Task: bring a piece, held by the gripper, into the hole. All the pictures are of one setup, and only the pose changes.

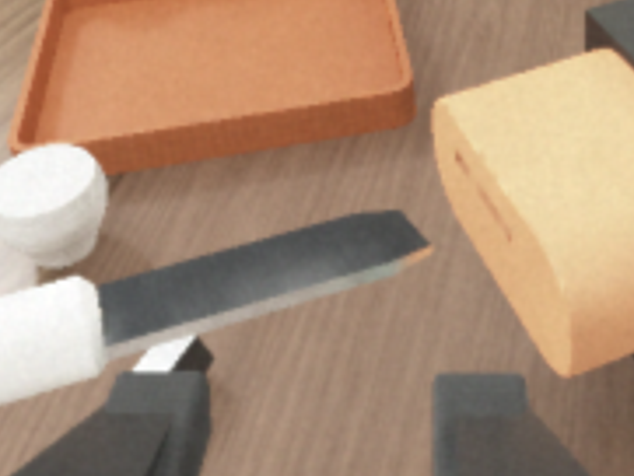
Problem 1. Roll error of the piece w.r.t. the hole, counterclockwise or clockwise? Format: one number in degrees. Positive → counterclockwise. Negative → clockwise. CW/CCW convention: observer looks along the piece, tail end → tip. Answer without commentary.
18
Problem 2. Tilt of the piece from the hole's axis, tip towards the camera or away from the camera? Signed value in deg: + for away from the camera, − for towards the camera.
2
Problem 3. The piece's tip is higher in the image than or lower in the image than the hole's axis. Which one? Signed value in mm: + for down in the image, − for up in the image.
2.4
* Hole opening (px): (481,193)
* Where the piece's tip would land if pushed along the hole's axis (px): (477,208)
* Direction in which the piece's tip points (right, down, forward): [0.93, -0.22, 0.29]

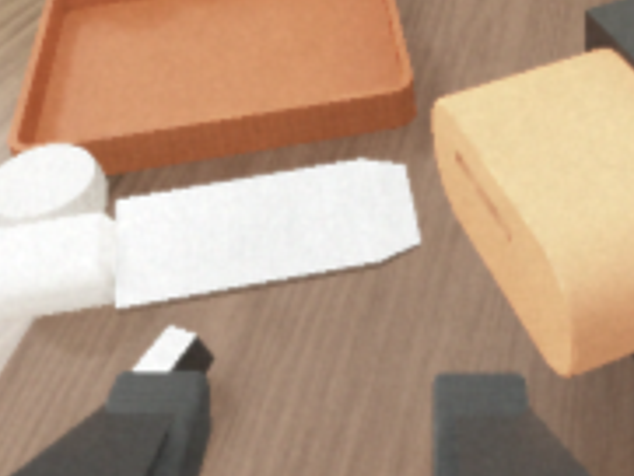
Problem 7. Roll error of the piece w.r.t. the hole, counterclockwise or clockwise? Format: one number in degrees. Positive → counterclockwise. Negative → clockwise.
-13
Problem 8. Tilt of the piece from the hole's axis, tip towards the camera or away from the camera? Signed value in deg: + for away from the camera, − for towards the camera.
-8
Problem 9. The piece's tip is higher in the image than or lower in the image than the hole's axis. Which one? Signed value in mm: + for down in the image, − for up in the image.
-2.0
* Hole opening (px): (481,193)
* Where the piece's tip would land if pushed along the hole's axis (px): (456,189)
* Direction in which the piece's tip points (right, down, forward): [0.98, -0.16, 0.10]

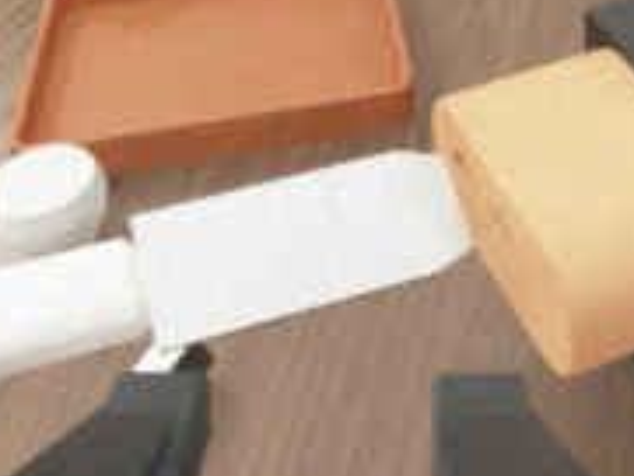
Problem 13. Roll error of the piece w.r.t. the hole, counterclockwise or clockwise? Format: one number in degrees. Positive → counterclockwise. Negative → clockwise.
-28
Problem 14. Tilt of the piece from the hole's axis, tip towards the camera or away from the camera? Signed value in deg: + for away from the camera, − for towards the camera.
1
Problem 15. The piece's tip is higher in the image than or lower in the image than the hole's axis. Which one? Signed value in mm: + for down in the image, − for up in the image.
0.0
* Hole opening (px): (481,193)
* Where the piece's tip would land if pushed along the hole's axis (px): (478,194)
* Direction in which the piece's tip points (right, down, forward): [0.94, -0.20, 0.28]

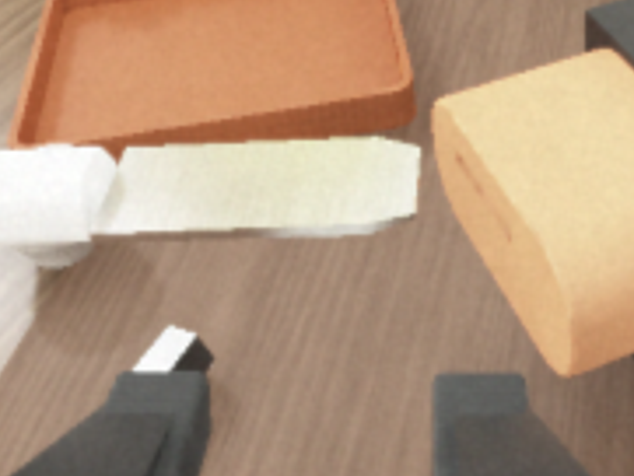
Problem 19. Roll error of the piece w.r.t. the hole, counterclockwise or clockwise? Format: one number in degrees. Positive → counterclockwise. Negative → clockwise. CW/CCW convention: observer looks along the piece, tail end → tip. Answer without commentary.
2
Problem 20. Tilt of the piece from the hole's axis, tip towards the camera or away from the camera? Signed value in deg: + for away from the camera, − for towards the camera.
-18
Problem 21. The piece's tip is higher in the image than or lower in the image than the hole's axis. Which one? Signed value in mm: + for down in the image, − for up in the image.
-5.3
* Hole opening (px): (481,193)
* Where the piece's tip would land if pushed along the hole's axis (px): (473,163)
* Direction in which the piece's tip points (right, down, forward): [0.99, -0.05, -0.09]

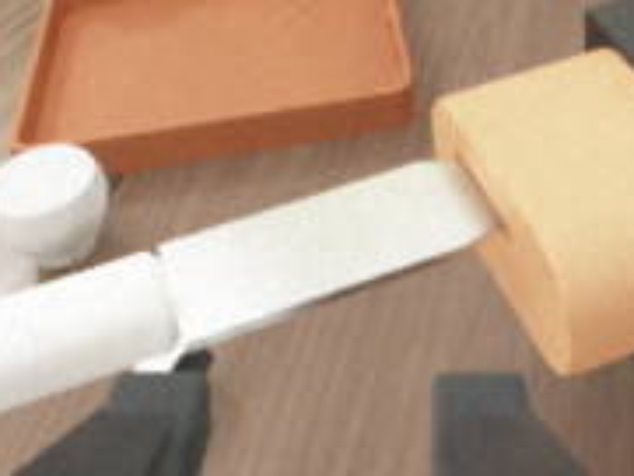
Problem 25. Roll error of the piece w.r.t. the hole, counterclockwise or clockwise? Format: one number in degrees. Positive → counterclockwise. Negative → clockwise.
0
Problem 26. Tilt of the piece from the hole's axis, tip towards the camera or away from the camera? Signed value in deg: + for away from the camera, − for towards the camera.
0
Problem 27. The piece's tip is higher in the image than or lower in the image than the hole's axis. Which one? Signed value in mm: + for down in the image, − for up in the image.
0.0
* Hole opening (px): (481,193)
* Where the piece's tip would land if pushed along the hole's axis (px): (481,193)
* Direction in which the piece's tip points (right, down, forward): [0.93, -0.27, 0.26]
